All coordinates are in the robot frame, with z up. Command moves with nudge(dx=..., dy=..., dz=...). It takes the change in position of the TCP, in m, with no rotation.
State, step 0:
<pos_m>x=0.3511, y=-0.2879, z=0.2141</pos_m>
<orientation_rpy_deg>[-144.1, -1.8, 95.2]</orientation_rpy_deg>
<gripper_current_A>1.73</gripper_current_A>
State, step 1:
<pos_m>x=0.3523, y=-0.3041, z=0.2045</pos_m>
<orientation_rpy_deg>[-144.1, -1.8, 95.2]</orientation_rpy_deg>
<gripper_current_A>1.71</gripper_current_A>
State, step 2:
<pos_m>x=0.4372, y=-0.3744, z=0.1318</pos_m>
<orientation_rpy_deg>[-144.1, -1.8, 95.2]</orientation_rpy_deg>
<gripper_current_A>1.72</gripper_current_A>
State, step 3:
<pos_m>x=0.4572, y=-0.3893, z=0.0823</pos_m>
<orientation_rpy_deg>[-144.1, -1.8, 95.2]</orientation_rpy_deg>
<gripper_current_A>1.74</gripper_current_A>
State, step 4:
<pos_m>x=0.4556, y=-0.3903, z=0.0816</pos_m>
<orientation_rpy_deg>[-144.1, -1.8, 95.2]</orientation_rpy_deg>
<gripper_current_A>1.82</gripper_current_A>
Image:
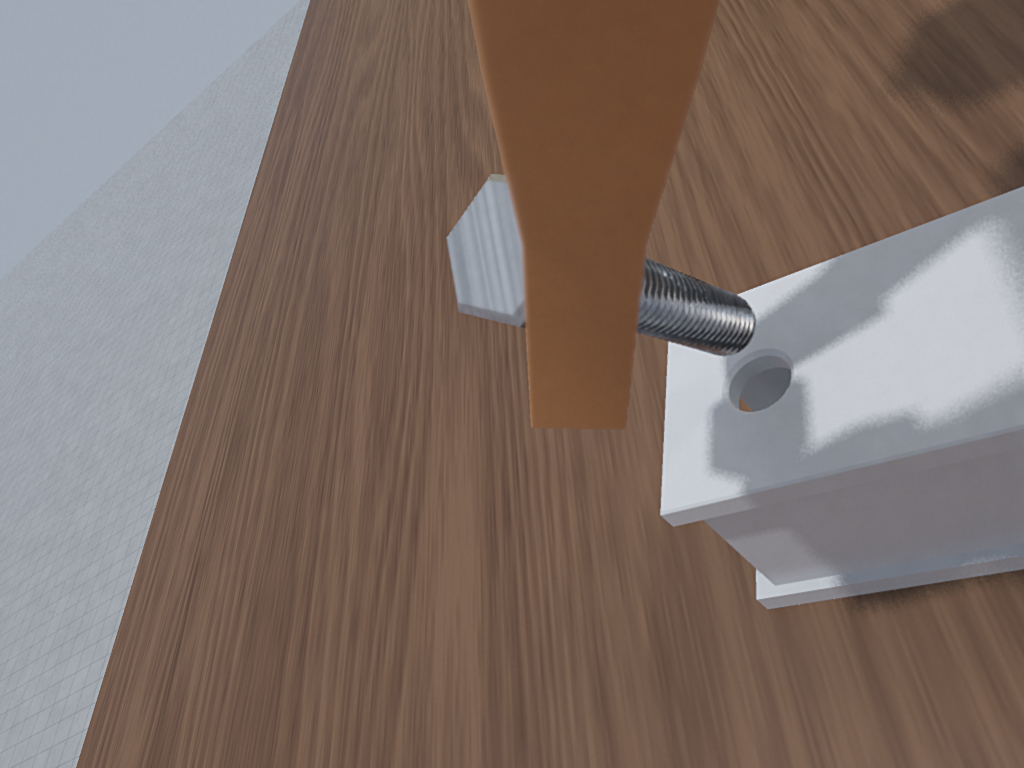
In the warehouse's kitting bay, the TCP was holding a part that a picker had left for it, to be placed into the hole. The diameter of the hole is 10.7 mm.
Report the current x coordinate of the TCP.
0.4556

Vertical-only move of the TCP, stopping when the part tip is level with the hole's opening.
nudge(dx=0.0000, dy=0.0000, dz=-0.0085)

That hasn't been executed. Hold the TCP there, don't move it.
nudge(dx=0.0000, dy=0.0000, dz=0.0000)

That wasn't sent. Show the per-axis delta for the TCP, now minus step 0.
x=0.1045, y=-0.1024, z=-0.1325
